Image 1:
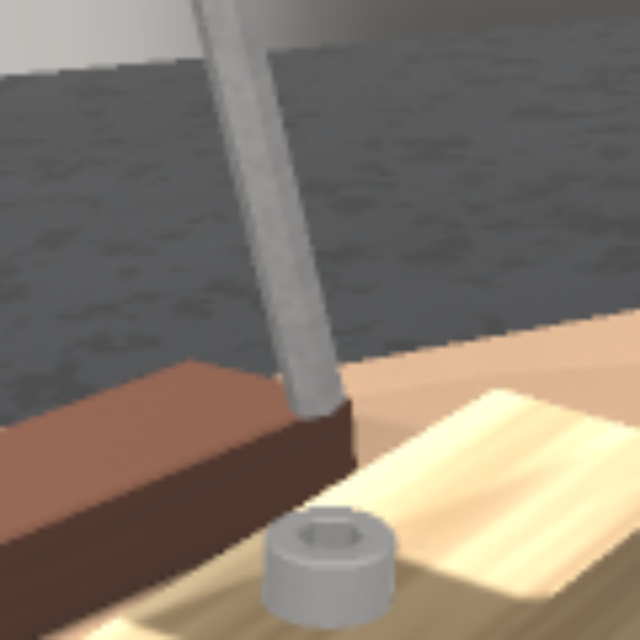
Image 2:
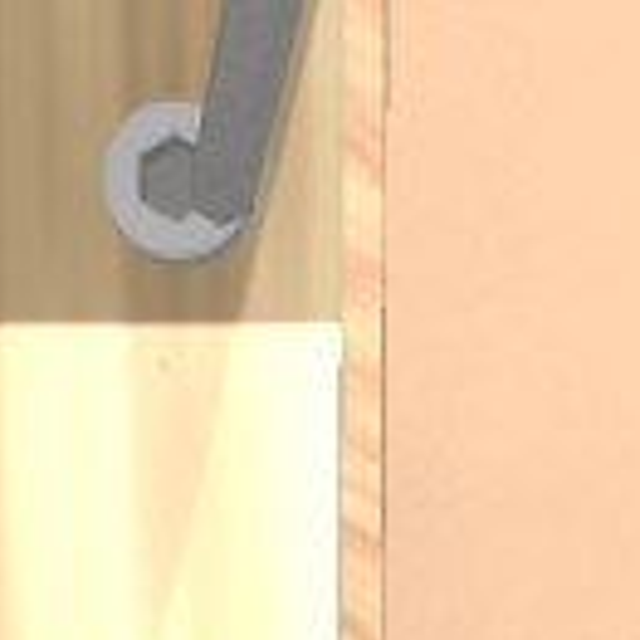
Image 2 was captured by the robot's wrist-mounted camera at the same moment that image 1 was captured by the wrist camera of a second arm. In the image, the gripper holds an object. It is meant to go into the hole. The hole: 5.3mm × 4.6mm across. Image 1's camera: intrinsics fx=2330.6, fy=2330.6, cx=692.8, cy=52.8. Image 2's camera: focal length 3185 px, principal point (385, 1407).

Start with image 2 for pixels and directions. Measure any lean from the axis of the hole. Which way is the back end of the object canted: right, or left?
It's canted right.
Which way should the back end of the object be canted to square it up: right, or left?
It should be canted left.
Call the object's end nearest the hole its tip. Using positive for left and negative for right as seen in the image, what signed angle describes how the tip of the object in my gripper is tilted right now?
8°
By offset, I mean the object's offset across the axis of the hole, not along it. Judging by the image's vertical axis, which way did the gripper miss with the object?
Down
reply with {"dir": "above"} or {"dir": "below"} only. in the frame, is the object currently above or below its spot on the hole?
{"dir": "below"}
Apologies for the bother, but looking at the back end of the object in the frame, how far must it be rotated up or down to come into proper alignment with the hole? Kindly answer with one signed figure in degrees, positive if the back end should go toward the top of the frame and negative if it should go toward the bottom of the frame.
-14°
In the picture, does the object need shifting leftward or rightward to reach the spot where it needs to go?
It needs shifting leftward.
